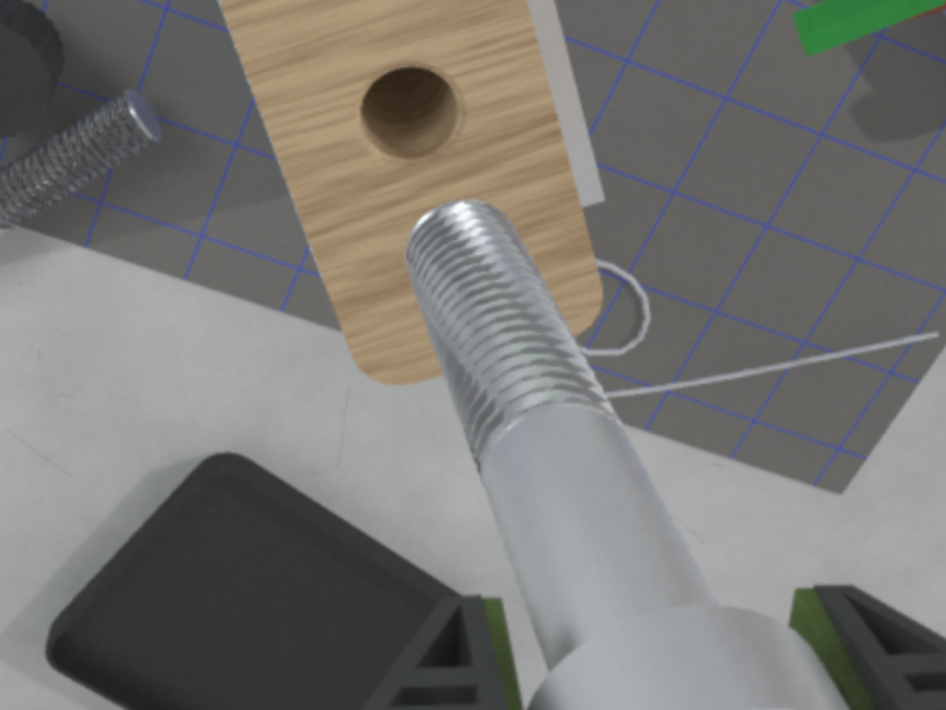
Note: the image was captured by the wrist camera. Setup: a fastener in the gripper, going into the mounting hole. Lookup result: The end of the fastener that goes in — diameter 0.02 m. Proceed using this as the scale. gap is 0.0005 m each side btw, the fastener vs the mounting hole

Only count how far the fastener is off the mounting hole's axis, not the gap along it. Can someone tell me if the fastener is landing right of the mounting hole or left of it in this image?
It's landing right of it.
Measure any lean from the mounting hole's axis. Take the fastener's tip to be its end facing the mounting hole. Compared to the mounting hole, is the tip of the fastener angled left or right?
Left.
